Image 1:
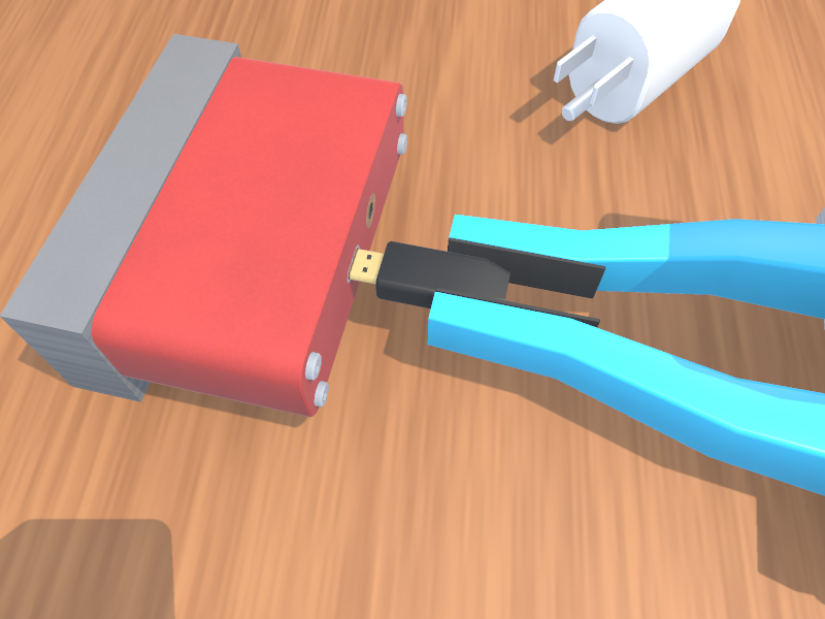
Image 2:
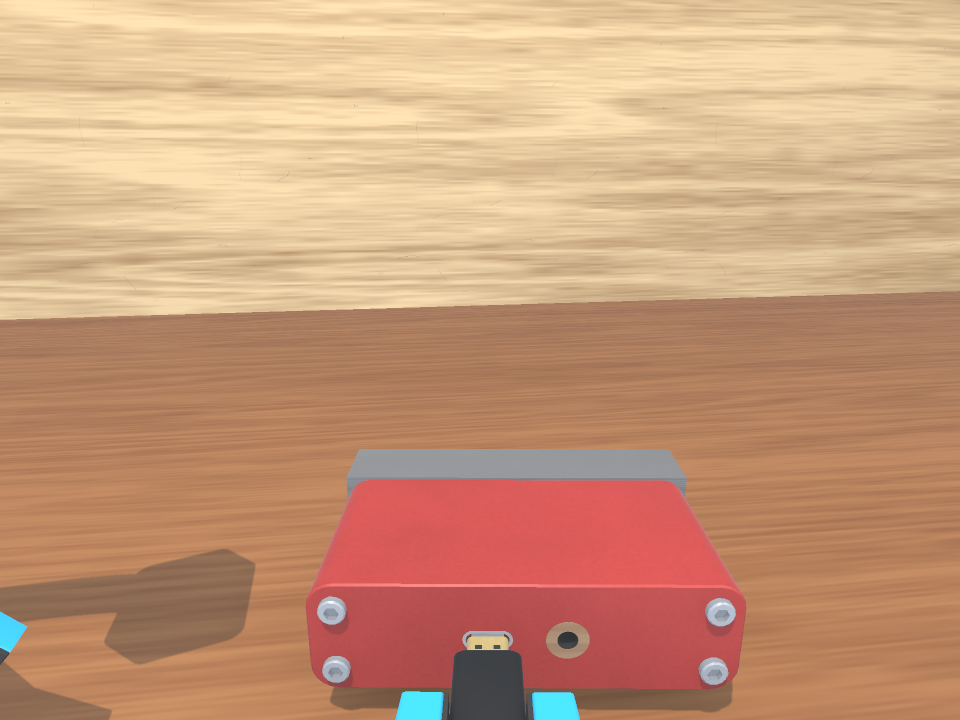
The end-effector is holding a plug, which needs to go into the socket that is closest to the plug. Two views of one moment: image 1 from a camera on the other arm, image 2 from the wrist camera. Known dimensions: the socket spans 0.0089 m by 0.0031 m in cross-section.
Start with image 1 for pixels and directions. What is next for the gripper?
It's lined up and straight, so slide it straight in.
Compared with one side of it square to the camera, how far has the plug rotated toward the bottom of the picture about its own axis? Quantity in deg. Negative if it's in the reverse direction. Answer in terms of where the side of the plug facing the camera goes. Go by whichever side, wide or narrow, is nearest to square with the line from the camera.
-32.7
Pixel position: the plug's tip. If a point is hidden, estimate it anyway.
(353, 263)
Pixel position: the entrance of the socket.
(353, 263)
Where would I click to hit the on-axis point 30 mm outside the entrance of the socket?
(478, 287)
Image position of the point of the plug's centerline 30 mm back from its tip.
(479, 287)
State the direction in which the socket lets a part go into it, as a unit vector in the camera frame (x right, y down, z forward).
[-0.97, -0.19, 0.12]
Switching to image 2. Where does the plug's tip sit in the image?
(487, 640)
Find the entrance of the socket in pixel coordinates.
(487, 640)
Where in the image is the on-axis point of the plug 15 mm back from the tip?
(487, 698)
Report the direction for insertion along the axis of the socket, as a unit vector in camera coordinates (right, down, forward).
[0.01, -0.28, 0.96]
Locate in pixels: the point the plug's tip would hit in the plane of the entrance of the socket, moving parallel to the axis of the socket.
(487, 640)
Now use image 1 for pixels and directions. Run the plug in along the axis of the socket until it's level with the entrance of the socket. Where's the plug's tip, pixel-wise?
(353, 263)
